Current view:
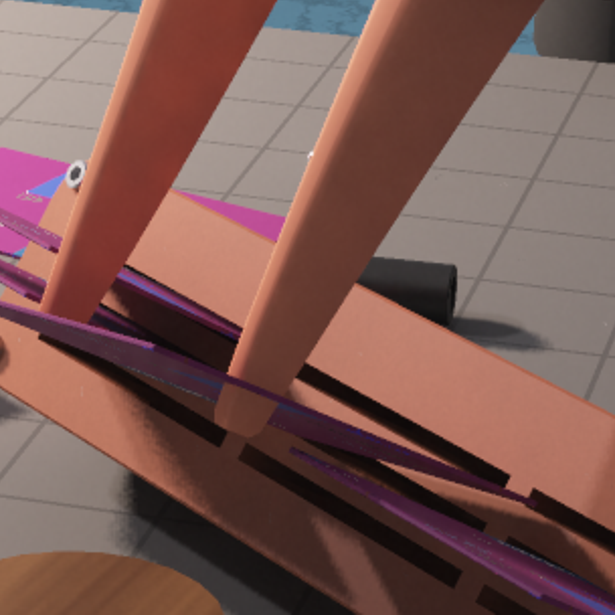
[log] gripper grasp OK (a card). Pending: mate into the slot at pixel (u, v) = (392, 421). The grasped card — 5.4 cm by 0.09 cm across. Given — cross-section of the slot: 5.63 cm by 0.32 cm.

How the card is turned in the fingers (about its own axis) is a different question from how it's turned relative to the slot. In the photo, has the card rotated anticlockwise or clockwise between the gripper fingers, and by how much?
It has rotated 9° anticlockwise between the fingers.

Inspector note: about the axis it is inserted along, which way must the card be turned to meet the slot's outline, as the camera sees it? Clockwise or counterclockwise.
clockwise

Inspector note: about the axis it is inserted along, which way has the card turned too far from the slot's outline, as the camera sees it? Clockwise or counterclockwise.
counterclockwise

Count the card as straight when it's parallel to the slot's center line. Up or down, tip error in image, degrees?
Up 2°

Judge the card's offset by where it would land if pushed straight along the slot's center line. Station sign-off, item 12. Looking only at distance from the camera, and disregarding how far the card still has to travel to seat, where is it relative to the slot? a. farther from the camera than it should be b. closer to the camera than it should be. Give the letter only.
b

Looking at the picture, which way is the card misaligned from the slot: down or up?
Down

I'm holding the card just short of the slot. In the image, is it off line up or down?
down

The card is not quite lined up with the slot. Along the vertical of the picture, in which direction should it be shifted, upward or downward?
Upward
